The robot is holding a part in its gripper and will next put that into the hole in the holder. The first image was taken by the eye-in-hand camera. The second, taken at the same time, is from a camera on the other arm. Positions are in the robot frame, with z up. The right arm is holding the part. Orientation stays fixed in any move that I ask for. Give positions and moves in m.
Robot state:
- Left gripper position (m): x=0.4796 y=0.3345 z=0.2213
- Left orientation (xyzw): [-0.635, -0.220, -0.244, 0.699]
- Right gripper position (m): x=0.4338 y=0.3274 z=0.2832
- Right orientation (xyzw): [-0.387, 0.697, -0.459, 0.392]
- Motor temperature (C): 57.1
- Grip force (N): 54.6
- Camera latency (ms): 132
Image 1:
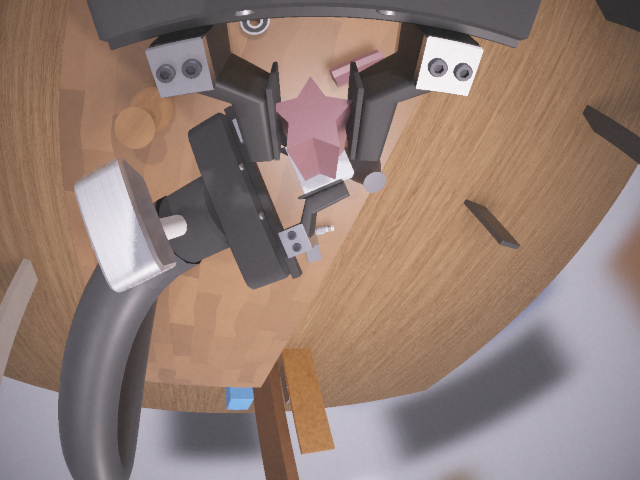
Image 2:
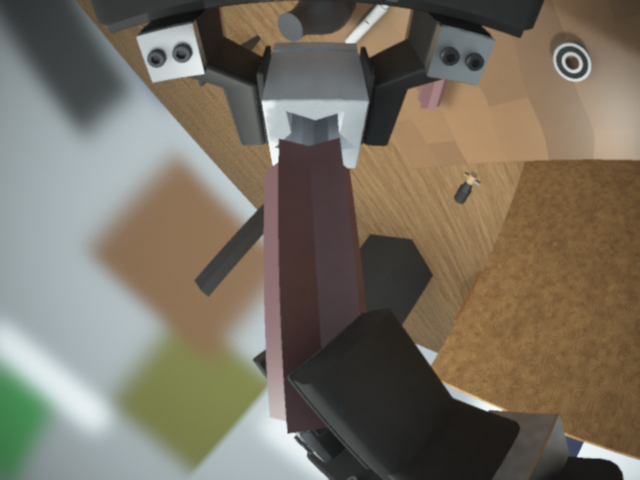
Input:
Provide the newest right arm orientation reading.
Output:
[-0.387, 0.697, -0.459, 0.392]
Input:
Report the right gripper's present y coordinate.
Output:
0.3274
